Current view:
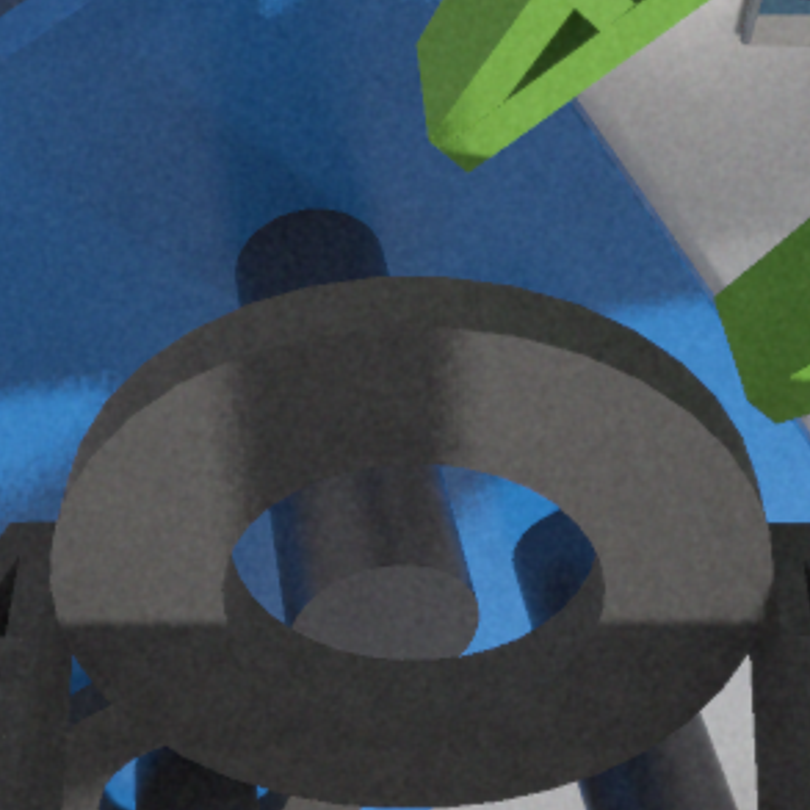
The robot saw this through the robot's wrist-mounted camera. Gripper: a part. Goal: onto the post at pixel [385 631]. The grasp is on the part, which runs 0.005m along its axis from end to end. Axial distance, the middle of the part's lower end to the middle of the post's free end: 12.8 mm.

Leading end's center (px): (414, 542)
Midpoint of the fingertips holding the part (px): (415, 539)
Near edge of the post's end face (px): (370, 569)
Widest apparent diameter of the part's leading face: 693 px
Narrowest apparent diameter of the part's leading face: 476 px
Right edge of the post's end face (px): (478, 608)
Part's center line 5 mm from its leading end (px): (414, 595)
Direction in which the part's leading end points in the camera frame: [-0.03, -0.59, 0.81]
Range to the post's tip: 15.0 cm
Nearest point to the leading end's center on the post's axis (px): (410, 752)
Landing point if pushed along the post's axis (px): (386, 423)
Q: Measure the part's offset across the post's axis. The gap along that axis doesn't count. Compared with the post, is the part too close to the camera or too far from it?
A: Too close
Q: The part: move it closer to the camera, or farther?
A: Farther
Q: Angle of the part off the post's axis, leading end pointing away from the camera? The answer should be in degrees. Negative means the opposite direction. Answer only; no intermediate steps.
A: 1
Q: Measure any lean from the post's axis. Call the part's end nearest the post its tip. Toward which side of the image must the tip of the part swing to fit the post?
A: Left
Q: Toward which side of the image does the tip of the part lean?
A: Right
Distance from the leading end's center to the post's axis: 25.7 mm
